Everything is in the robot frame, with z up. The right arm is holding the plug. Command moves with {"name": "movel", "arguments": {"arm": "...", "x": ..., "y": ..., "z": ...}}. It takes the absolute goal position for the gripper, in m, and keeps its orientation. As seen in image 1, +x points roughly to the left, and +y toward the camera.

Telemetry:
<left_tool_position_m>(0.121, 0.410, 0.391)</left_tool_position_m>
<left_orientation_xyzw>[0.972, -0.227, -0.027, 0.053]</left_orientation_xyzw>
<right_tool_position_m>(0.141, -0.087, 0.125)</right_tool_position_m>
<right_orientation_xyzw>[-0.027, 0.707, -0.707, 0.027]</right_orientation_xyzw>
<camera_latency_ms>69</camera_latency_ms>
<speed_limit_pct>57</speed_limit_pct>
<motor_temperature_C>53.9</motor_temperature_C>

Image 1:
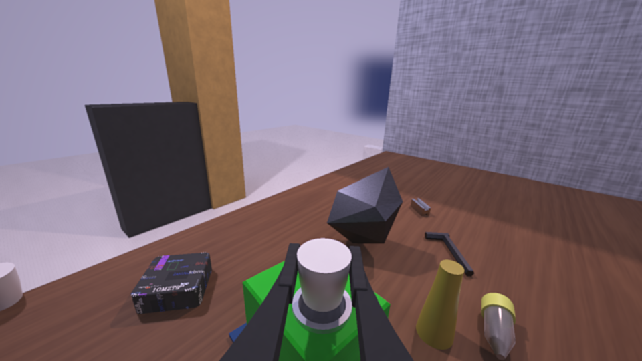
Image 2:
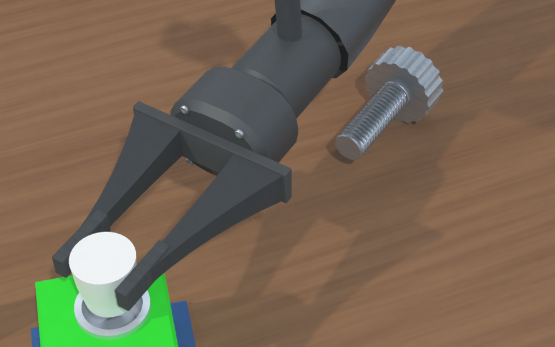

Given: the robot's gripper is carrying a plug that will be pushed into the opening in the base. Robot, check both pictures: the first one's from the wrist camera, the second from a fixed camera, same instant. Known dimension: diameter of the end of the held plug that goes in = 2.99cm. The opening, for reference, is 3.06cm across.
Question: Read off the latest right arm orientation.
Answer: [-0.027, 0.707, -0.707, 0.027]
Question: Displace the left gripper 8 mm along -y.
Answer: {"name": "movel", "arguments": {"arm": "left", "x": 0.121, "y": 0.402, "z": 0.391}}
